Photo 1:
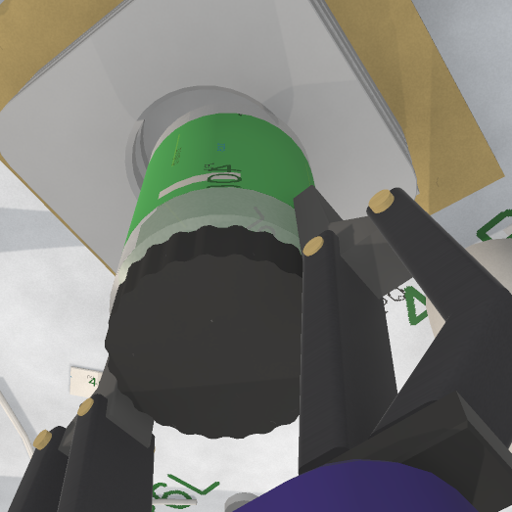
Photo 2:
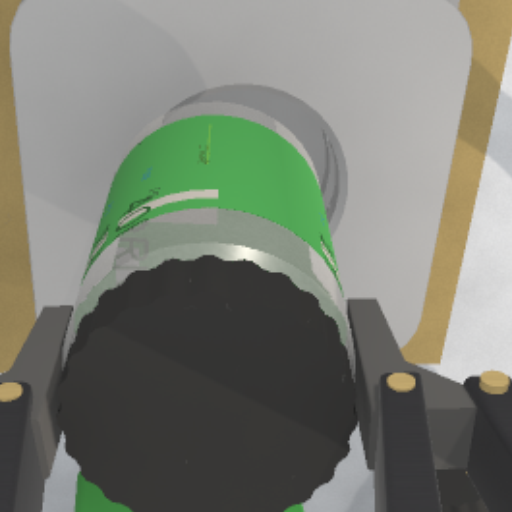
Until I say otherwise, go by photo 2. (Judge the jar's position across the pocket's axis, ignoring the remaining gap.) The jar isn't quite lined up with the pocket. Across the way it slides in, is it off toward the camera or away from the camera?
toward

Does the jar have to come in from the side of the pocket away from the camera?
No

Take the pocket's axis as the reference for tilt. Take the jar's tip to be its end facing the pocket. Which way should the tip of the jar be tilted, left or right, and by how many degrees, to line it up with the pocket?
Left, 5.6 degrees

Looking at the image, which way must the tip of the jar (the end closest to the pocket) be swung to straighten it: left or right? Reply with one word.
left

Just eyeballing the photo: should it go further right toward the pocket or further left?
It should go further right.
